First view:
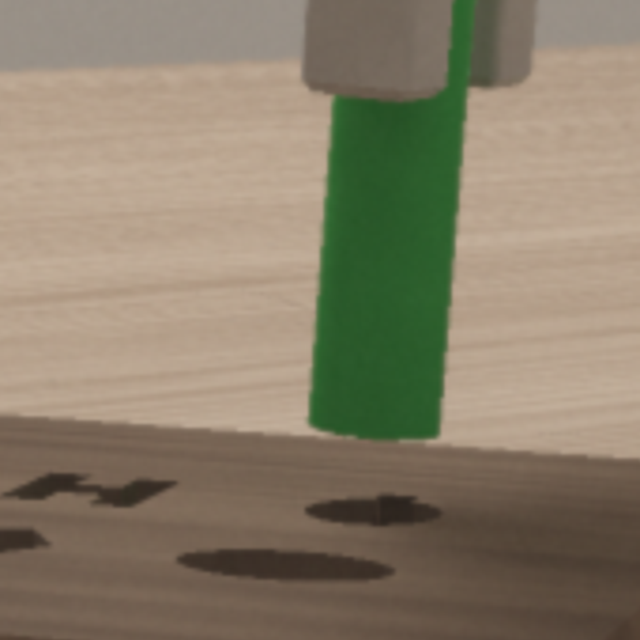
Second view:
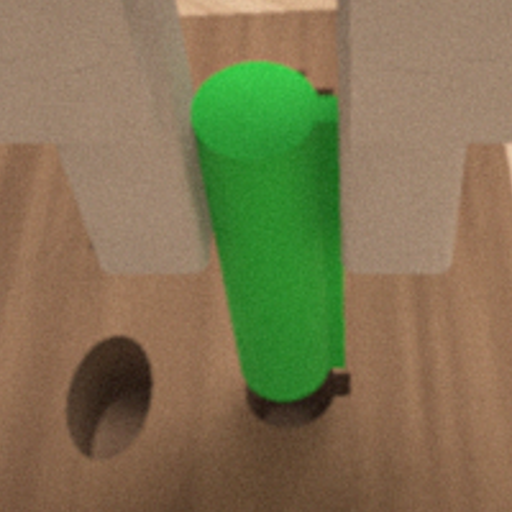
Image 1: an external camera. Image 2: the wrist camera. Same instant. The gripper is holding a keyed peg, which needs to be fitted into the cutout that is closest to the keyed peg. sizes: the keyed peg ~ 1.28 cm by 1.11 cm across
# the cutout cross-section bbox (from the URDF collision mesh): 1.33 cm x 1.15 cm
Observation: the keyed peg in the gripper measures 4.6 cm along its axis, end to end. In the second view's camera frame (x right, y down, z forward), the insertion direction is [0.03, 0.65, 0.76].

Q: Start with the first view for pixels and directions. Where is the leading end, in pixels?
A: [373, 429]
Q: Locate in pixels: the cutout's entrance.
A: [373, 511]
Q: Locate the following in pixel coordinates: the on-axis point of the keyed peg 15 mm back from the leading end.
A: [388, 249]
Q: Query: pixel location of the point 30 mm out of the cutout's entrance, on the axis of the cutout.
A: [377, 150]
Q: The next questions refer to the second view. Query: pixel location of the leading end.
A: [285, 358]
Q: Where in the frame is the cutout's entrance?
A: [290, 386]
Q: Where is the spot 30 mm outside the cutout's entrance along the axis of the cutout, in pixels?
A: [267, 244]
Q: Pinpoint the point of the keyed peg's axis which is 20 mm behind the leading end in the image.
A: [274, 270]
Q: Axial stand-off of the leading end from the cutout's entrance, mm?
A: 7 mm
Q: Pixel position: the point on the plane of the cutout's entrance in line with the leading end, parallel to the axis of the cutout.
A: [289, 386]
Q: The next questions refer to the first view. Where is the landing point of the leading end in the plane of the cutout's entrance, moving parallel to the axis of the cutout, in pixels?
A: [372, 511]
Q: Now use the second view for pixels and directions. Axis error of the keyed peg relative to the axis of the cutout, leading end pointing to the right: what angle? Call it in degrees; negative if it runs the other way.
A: -1
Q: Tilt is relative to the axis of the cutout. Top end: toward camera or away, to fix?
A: away
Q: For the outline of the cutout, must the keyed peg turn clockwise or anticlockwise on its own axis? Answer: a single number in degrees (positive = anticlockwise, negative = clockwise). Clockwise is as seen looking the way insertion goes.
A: 2
